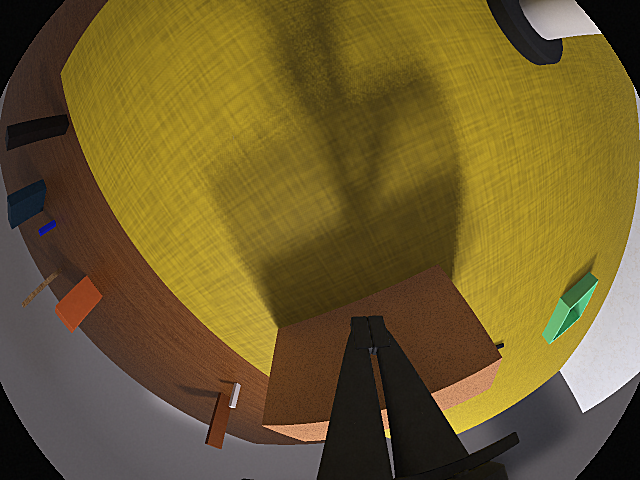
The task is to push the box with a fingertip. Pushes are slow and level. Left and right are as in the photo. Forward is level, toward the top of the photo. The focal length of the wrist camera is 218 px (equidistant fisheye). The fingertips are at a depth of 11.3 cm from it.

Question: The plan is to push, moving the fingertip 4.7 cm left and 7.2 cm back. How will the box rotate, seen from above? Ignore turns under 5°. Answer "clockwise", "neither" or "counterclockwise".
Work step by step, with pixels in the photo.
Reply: The push goes from (366, 320) to (292, 379).
In the photo, it goes mostly left.
The center of mass is at (374, 364). Projected to the push's height, it's at (375, 370).
The push's line passes above the center of mass.
Pushing left, above the center of mass, turns it counterclockwise.
Answer: counterclockwise

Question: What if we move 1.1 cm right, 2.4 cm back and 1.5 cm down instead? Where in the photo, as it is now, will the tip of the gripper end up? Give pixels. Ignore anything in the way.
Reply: (373, 326)

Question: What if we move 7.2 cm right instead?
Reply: (470, 308)

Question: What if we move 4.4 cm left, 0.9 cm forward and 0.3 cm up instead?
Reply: (284, 312)

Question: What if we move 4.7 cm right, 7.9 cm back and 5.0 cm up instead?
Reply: (419, 429)
